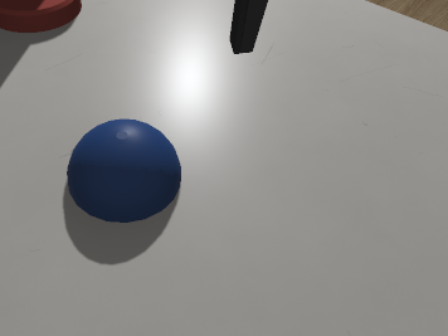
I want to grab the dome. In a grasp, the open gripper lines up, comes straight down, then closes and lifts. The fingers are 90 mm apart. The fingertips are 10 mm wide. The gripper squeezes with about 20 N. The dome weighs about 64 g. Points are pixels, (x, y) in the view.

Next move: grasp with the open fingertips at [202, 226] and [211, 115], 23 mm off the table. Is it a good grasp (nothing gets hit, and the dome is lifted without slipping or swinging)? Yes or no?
No
